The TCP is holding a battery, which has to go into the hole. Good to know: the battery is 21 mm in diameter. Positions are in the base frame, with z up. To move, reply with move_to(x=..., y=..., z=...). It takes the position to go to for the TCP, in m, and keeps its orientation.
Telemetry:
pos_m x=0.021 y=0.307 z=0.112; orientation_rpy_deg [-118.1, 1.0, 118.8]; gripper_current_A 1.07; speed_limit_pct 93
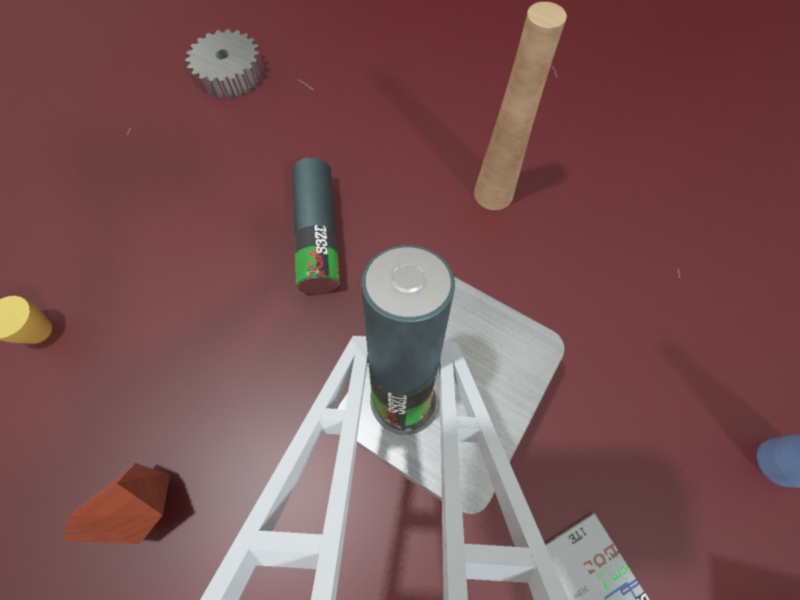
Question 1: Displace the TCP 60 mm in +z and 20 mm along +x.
move_to(x=0.041, y=0.307, z=0.172)
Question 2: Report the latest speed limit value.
93%
